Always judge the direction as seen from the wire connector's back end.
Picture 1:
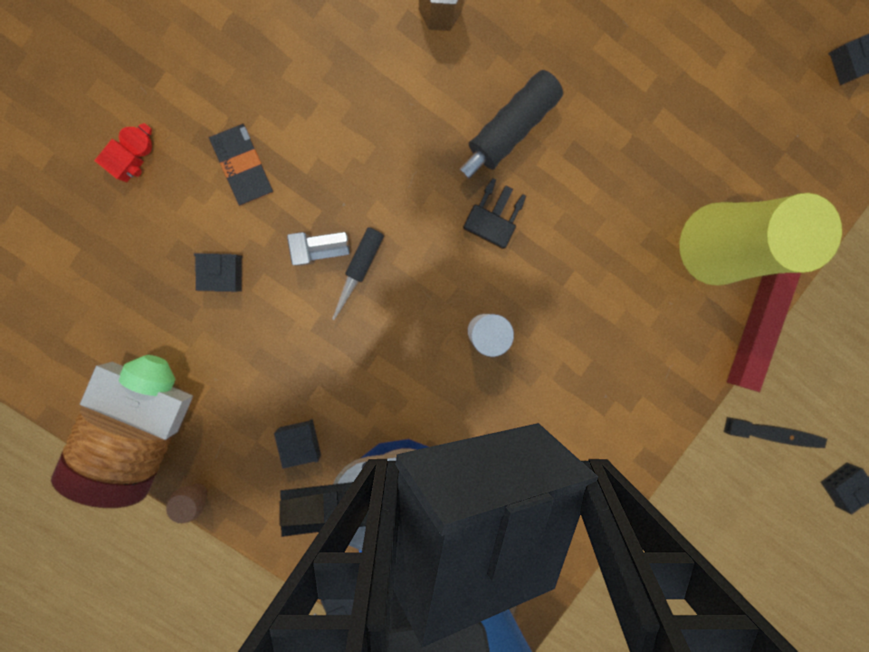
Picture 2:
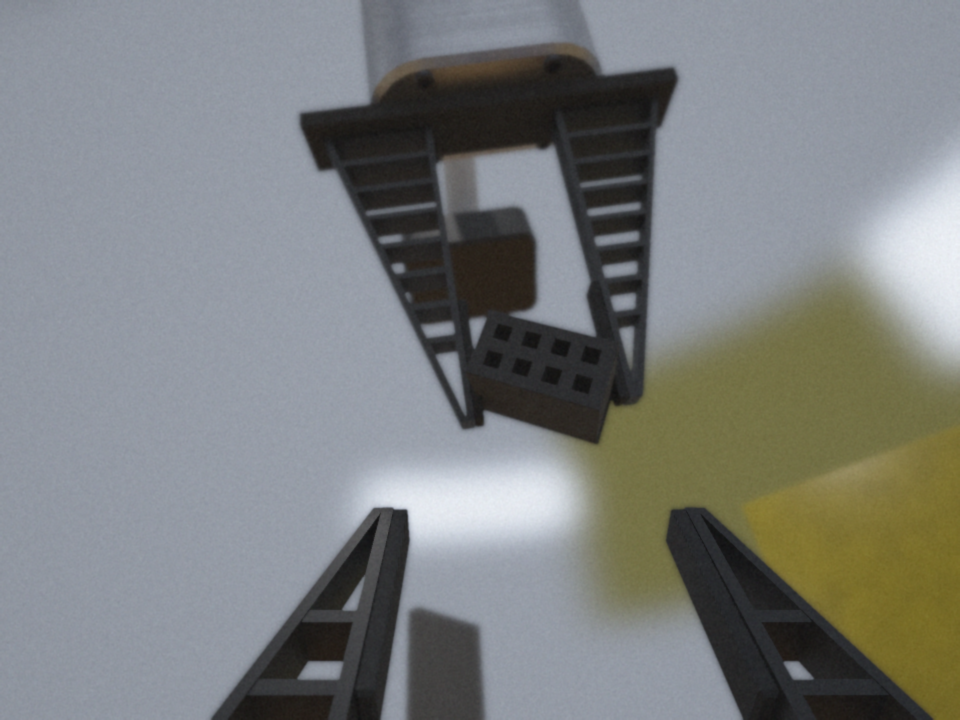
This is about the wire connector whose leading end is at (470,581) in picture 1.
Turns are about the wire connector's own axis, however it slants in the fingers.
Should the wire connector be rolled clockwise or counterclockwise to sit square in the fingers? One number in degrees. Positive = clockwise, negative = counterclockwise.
28

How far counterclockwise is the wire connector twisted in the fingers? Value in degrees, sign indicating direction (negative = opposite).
28
